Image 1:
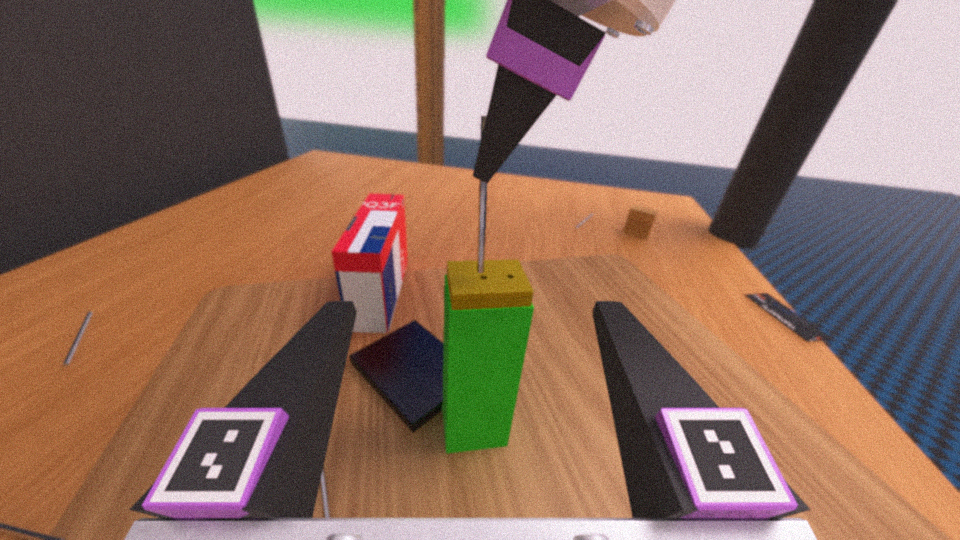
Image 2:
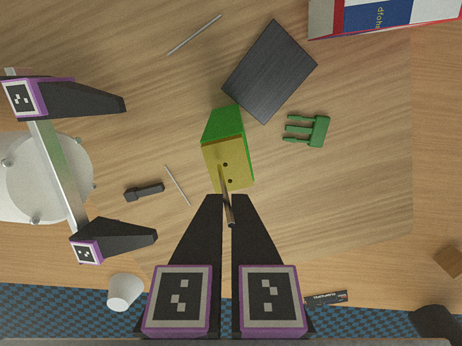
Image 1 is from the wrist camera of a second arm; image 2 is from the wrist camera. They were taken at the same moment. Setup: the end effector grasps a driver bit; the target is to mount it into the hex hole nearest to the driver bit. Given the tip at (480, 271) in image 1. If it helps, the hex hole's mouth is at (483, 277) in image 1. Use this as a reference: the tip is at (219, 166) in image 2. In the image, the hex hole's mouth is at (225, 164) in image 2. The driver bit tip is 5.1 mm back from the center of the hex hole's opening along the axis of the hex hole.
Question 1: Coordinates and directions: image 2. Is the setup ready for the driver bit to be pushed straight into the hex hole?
No. Swing the driver bit's back end 7 degrees to the left and 4 degrees further from the camera, pivoting on its tip. Turn it 13 degrees anticlockwise, as seen from its back end. Move the driver bit 3.8 mm to the right and 1.0 mm further from the camera. Then guide it straight in.
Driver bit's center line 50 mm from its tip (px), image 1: (484, 147)
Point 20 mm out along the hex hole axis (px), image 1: (487, 236)
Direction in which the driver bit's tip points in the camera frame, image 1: [-0.03, 0.90, 0.43]
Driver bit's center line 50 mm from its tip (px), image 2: (228, 210)
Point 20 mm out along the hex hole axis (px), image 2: (224, 179)
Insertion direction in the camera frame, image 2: [0.00, -0.44, 0.90]
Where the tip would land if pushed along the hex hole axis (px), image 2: (219, 162)
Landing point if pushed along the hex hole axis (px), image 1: (479, 281)
